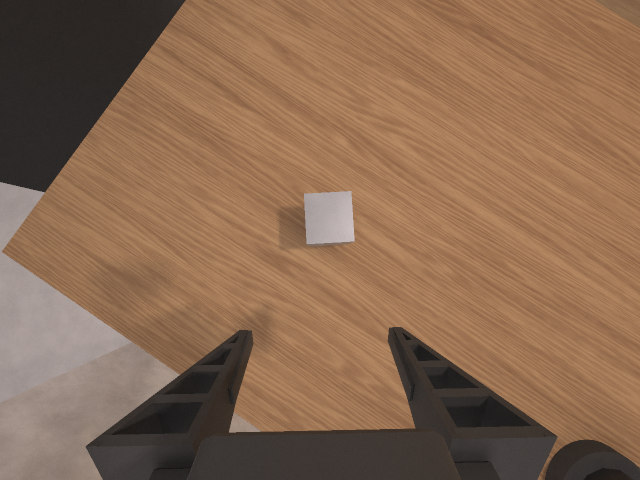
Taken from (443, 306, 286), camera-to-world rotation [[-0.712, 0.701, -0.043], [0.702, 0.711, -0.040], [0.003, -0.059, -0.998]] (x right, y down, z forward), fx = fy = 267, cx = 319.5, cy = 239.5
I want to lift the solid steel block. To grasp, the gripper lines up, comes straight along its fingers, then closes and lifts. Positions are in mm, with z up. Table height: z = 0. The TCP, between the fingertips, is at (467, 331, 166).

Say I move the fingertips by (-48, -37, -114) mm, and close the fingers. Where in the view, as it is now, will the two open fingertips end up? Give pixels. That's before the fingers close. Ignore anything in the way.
(295, 227) and (363, 226)

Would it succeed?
Yes
